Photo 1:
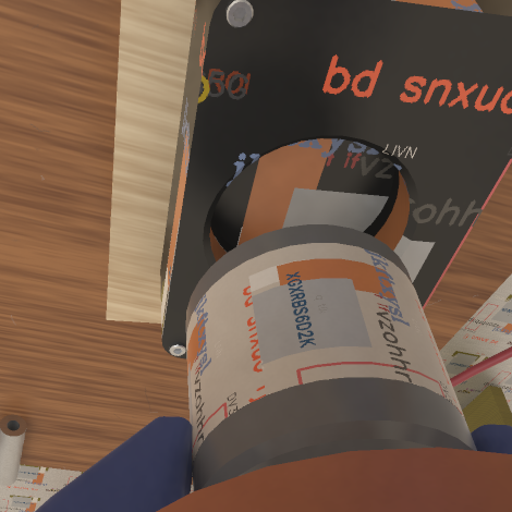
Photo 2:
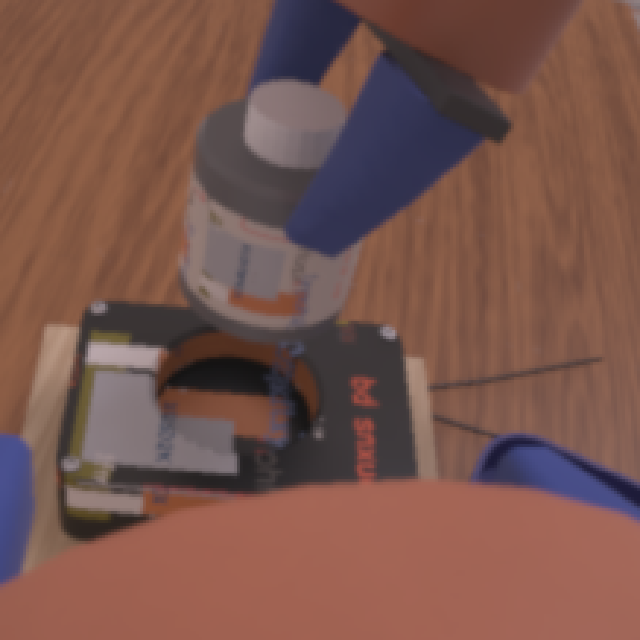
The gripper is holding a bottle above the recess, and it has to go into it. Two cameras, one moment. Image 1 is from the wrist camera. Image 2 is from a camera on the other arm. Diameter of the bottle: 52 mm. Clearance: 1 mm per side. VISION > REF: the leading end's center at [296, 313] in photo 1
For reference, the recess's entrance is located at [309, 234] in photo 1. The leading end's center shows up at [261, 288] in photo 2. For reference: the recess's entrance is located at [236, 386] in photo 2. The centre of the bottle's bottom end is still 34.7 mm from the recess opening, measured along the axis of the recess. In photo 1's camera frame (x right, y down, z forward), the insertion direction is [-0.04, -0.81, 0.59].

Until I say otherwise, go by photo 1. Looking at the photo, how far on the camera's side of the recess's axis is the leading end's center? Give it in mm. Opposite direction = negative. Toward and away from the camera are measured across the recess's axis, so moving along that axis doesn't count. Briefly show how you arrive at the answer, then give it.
Photo 1: leading end at [296, 313], recess at [309, 234]
Photo 2: leading end at [261, 288], recess at [236, 386]
Let g be the gap along the axis, d the offset away from photo 1's camera, and s the offset to the right in photo 1
s ≈ -7.2 mm
In photo 1 it looks 16.6 mm out along the axis: 0.65 g + 0.76 d + 0.02 s = 16.6
In photo 2 it looks 30.8 mm out along the axis: 0.68 g - 0.36 d - 0.64 s = 30.8
Solving: g = 34.5 mm, d = -7.5 mm
So: 7.5
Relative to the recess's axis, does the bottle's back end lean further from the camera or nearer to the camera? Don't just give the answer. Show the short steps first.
If it were straight, the bottle would be seen about 47° from end-on
It's seen about 44° from end-on
Its back end leans 47 - 44 = 3° nearer to the camera, so its leading end points further from the camera
So: nearer
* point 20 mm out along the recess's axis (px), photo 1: [321, 285]
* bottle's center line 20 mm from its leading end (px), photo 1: [309, 377]
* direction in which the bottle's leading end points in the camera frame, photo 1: [-0.03, -0.77, 0.63]
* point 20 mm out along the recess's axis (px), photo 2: [243, 343]
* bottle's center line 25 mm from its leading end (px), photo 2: [274, 224]
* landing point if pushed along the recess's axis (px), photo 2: [249, 365]
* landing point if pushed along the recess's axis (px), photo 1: [278, 219]
